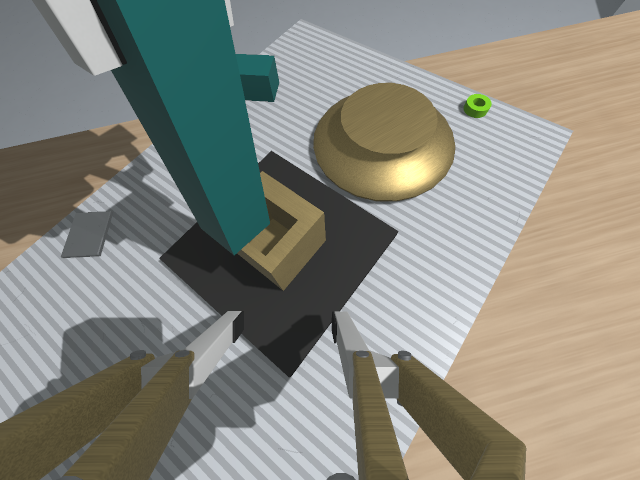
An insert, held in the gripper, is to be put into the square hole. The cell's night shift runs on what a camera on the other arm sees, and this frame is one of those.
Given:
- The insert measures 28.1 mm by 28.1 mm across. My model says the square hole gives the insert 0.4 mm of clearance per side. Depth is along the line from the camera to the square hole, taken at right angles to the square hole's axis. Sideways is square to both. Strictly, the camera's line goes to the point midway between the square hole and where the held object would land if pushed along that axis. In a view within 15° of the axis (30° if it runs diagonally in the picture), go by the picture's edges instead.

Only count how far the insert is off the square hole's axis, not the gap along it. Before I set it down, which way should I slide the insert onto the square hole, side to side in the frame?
Right

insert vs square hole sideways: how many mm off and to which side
15 mm, left

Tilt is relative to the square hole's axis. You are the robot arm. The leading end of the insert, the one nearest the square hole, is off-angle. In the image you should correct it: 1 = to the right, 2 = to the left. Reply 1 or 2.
1

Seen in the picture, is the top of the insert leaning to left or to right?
right

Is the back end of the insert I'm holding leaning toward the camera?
No.

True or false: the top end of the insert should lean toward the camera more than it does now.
True
